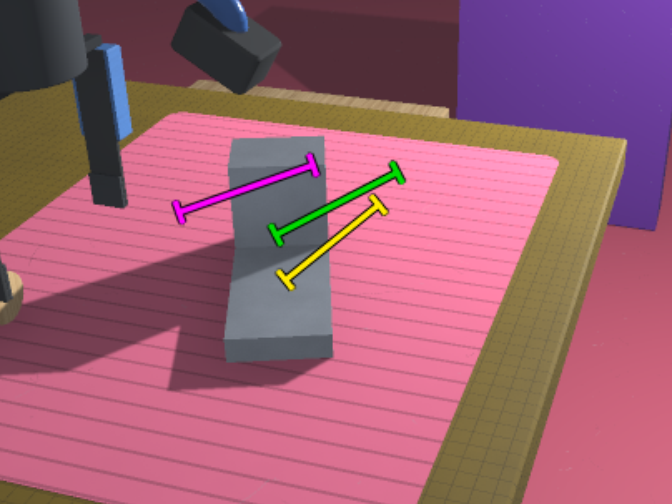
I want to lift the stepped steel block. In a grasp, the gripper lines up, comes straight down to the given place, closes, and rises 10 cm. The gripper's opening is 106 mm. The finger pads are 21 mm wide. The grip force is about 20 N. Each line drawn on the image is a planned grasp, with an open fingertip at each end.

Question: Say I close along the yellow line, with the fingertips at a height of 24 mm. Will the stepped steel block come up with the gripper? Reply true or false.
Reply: false
